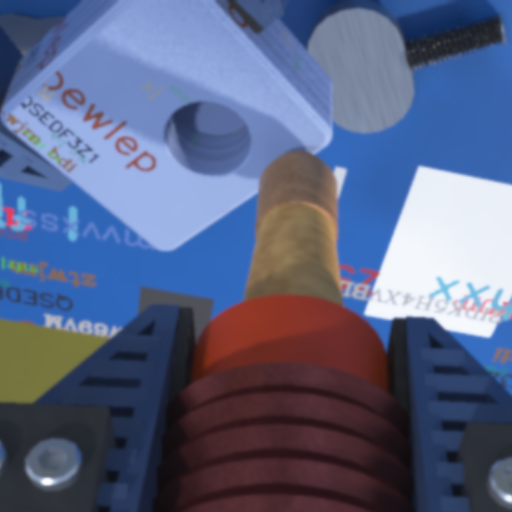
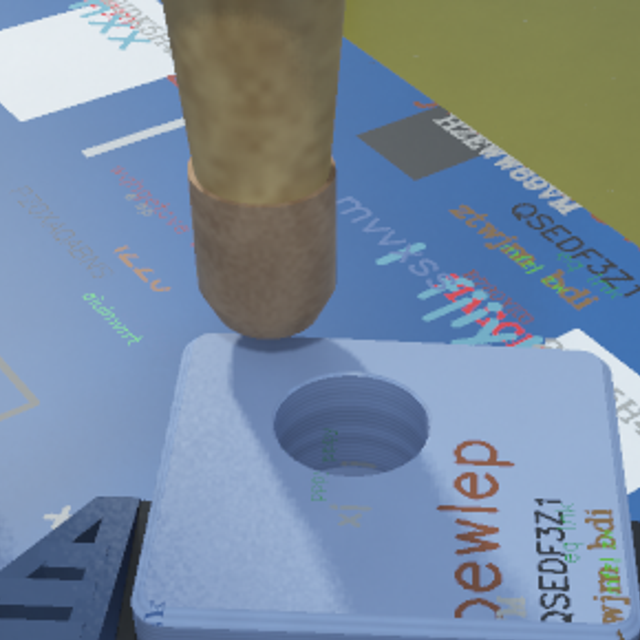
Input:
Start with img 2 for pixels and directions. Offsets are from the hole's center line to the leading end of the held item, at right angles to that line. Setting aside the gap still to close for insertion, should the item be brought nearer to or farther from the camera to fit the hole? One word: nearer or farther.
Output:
nearer
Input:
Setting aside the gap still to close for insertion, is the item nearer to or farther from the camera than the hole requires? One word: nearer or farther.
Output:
farther
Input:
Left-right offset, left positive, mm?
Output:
7.8 mm
